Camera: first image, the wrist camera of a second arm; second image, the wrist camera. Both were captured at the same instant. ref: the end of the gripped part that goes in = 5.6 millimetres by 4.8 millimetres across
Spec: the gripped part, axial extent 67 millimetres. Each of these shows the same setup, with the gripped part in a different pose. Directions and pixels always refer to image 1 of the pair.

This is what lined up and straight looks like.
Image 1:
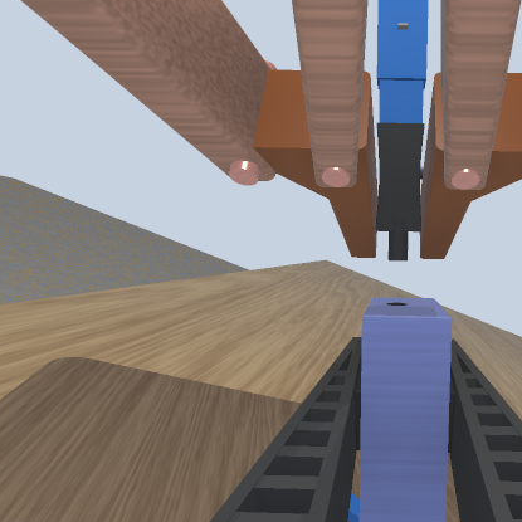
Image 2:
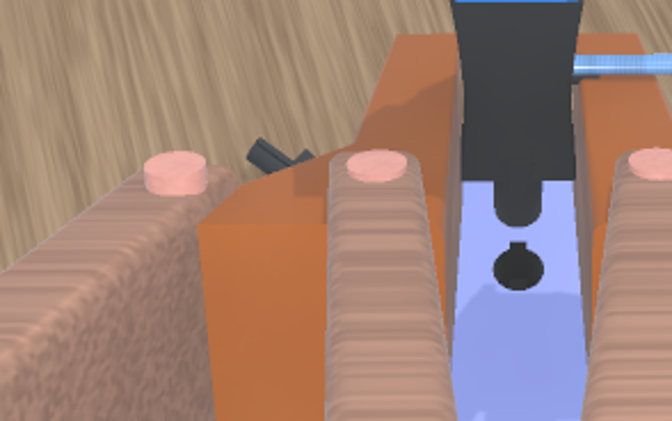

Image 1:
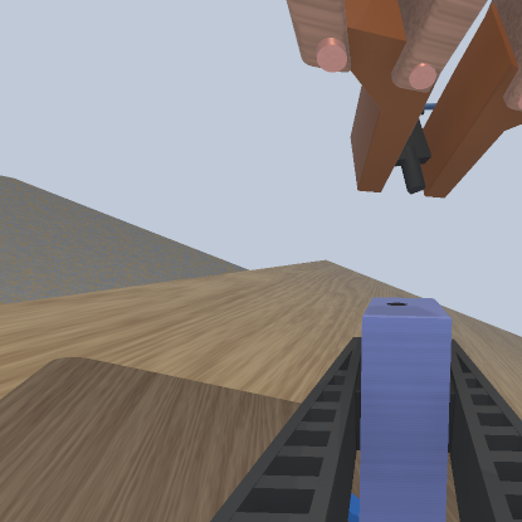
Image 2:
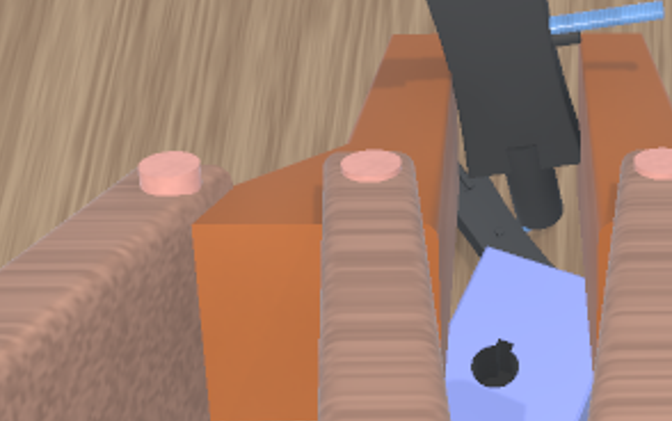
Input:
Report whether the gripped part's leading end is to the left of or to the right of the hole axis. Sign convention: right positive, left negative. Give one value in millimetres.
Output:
+4.3

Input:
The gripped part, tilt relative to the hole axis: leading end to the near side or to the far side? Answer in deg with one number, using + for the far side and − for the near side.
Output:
-9

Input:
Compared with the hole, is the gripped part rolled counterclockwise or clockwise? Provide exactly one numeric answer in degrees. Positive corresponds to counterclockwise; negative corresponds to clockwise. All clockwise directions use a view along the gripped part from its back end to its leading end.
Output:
+22
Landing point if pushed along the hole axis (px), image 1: x=414, y=303

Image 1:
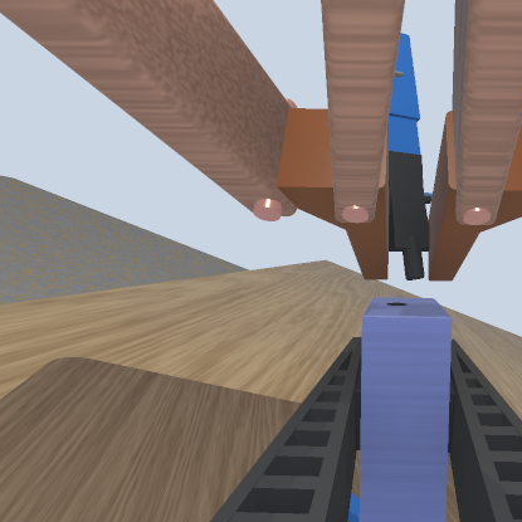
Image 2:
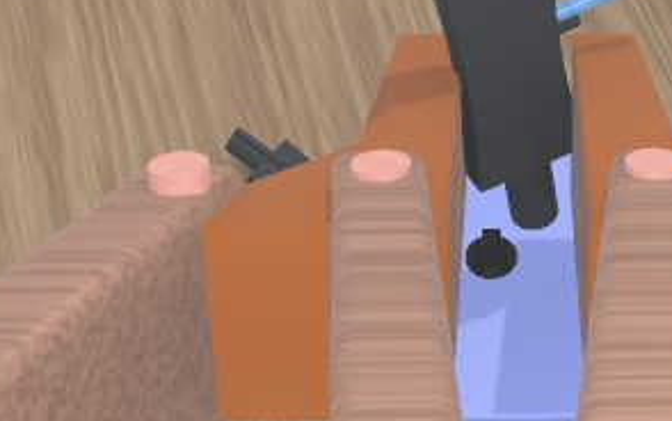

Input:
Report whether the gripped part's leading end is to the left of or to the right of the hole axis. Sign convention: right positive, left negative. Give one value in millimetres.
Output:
+4.4

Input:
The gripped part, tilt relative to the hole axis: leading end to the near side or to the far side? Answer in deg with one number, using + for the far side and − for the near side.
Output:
-12

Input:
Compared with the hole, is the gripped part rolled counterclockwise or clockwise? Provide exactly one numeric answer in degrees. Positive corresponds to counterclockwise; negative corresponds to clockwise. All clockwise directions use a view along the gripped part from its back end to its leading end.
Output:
+28
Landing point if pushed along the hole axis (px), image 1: x=414, y=304

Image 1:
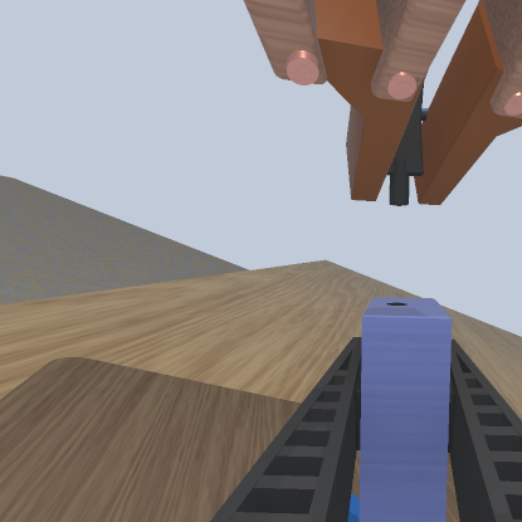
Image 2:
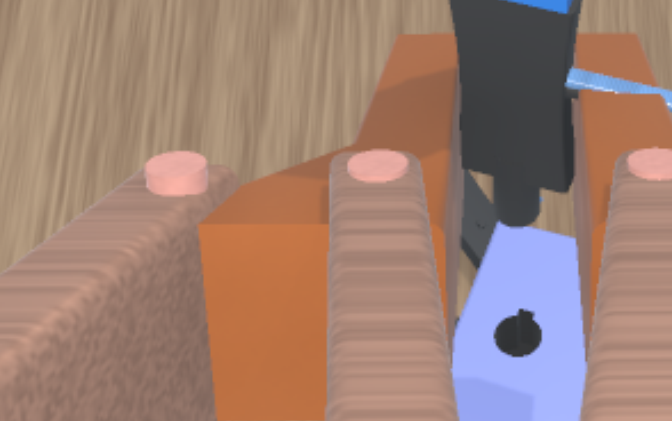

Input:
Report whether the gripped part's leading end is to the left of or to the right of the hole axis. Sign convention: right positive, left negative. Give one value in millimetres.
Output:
0.0

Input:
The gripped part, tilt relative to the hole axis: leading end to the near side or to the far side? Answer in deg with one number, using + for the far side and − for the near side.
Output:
0

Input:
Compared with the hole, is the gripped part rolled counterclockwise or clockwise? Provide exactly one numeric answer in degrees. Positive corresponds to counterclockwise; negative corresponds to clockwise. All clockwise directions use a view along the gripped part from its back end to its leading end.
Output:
0
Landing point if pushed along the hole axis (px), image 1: x=397, y=304

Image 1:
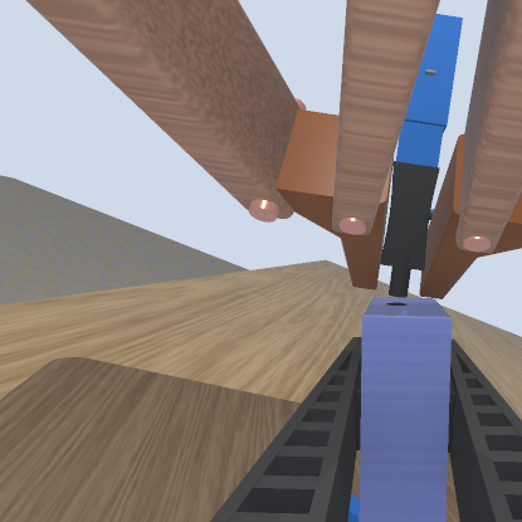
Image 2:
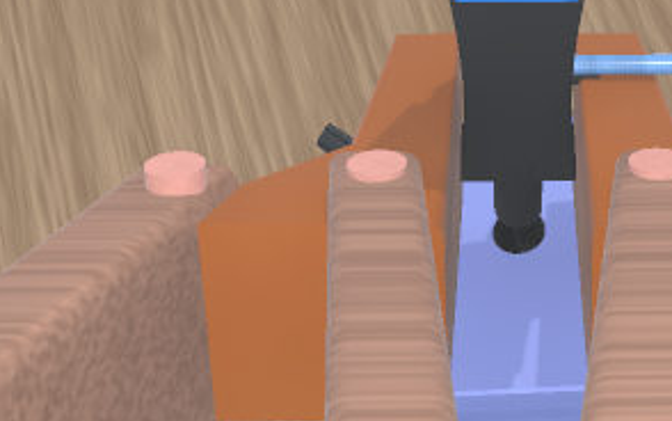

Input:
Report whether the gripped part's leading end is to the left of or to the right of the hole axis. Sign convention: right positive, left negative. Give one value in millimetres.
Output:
+0.1

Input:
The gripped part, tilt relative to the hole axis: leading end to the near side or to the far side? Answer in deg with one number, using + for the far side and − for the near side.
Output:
0

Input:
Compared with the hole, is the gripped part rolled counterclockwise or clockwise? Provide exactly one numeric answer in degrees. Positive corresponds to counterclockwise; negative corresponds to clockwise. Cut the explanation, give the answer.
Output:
+1
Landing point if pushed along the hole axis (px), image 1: x=397, y=303
